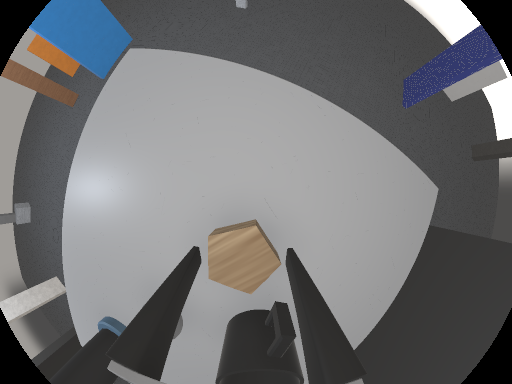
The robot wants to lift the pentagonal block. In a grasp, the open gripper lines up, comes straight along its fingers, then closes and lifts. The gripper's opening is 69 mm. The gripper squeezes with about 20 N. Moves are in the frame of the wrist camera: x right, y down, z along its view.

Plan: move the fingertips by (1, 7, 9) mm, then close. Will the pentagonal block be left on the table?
No

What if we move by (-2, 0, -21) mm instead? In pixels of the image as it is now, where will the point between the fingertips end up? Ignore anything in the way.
(236, 267)
